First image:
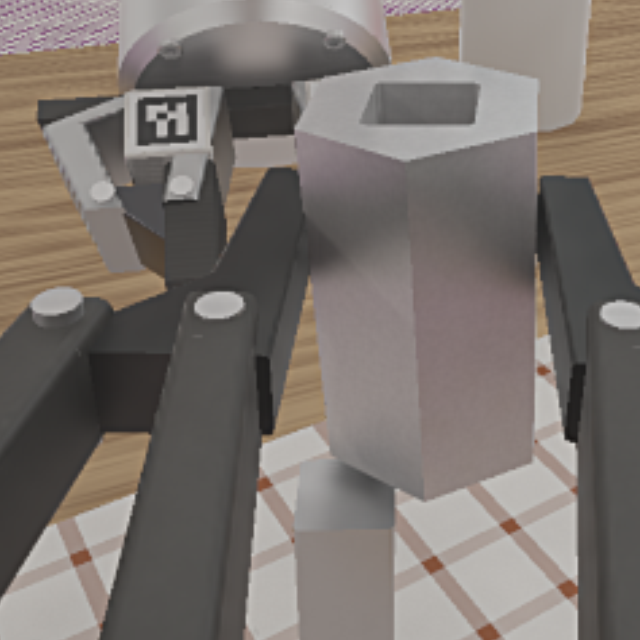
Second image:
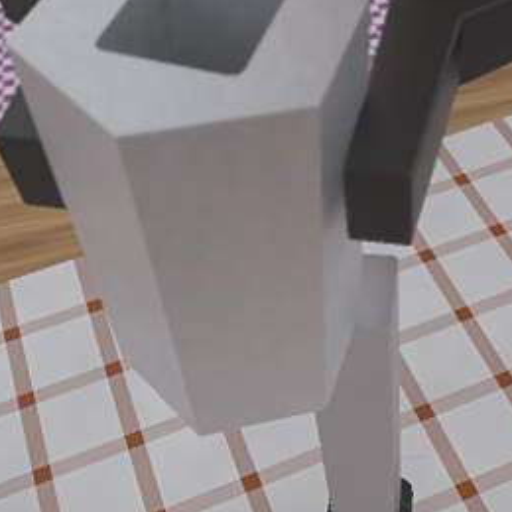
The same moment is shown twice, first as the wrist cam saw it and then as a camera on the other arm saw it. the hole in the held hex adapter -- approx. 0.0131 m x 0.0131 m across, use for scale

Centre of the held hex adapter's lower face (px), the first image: (437, 421)
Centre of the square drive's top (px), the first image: (346, 493)
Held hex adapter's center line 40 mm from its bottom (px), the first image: (425, 164)
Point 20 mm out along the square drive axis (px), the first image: (343, 368)
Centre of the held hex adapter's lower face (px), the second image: (244, 334)
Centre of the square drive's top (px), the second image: (349, 287)
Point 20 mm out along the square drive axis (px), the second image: (340, 185)
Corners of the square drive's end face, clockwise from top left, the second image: (311, 249), (399, 255), (389, 328), (296, 320)
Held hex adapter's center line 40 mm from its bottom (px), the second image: (206, 92)
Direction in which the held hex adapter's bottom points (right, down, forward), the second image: [-0.03, 0.60, 0.80]
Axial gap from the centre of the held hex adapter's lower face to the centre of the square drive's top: 2.4 mm
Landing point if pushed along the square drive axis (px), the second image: (247, 345)
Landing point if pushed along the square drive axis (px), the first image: (436, 435)
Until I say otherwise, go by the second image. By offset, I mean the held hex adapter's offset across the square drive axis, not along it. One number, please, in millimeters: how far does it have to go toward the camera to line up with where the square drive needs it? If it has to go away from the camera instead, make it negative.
-6.8 mm
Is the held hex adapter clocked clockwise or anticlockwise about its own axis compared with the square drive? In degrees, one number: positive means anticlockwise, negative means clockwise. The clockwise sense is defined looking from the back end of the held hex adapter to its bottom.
-8
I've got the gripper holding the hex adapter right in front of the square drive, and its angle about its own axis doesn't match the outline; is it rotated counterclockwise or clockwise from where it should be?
It's rotated 8° clockwise from where it should be.
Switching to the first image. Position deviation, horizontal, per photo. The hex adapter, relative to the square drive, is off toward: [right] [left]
Right
